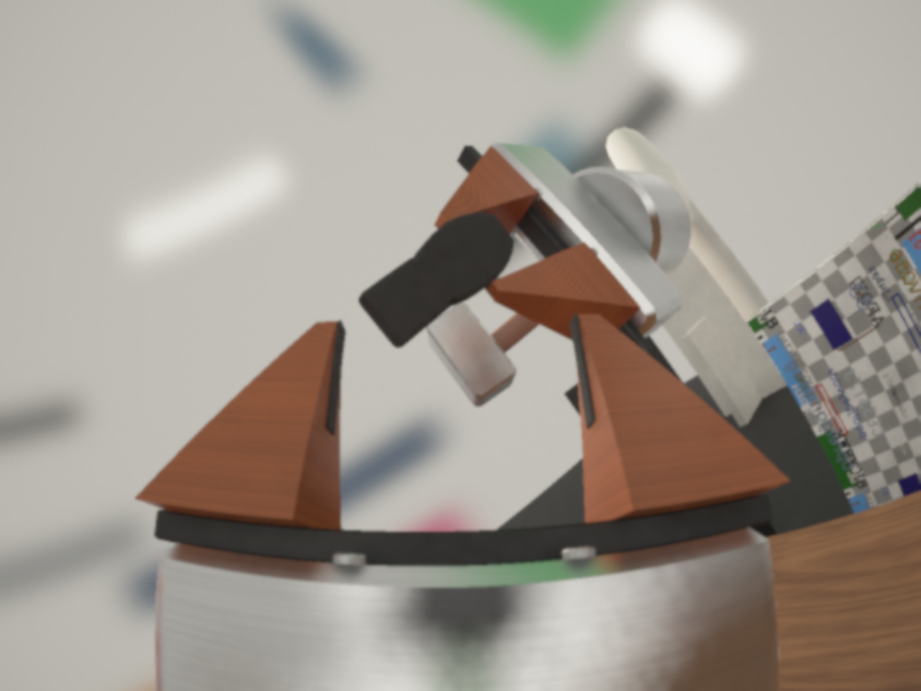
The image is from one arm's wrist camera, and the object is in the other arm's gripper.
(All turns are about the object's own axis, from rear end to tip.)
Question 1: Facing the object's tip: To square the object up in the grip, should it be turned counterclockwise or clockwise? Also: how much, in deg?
Counterclockwise, 19 degrees
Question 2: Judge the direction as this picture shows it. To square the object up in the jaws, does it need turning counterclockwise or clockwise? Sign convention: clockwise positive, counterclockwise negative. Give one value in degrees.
-19
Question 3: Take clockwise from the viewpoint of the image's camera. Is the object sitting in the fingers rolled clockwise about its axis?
Yes
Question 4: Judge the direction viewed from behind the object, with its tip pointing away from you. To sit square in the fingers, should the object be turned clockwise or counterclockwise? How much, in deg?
Clockwise, 19 degrees
